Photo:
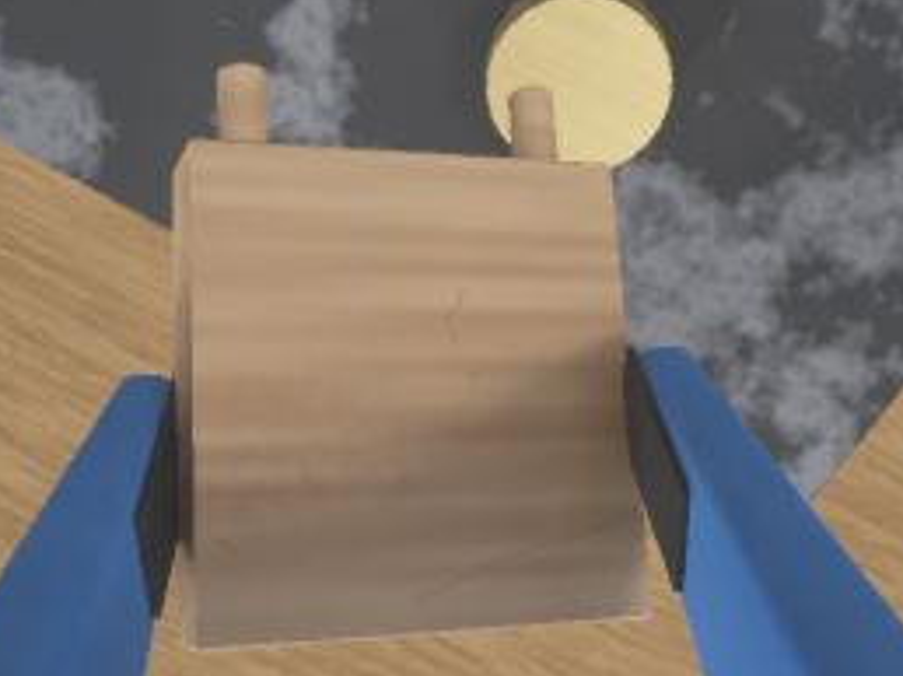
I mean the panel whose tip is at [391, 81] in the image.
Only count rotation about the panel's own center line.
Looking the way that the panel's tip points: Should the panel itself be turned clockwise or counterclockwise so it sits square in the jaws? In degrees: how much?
counterclockwise, 20 degrees
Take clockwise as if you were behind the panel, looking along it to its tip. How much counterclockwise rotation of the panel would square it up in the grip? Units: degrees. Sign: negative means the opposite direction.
+20
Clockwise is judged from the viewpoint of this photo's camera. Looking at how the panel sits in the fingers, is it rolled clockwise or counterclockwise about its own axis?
clockwise
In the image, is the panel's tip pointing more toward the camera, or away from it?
away
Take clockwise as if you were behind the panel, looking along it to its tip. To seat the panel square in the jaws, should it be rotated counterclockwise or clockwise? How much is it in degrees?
counterclockwise, 20 degrees
